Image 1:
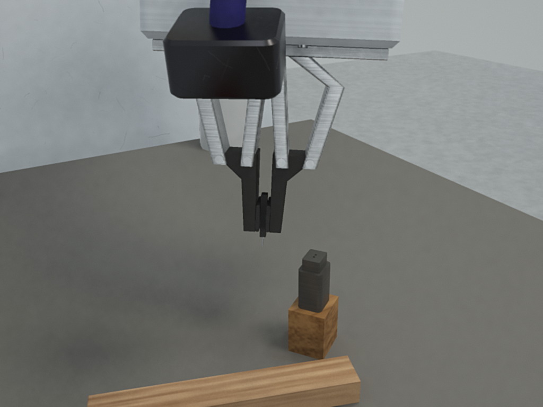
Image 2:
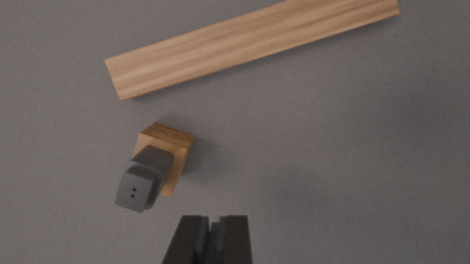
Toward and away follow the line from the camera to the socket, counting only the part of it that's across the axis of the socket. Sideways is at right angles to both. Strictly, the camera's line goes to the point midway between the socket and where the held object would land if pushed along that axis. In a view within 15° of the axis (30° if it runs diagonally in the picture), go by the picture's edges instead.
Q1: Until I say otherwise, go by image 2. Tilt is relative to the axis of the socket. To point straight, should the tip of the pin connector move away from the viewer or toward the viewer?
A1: away
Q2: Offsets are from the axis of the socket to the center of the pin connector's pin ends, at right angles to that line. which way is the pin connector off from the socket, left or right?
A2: right
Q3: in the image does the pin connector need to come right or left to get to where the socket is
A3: left
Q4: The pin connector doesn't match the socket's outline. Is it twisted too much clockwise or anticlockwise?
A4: anticlockwise
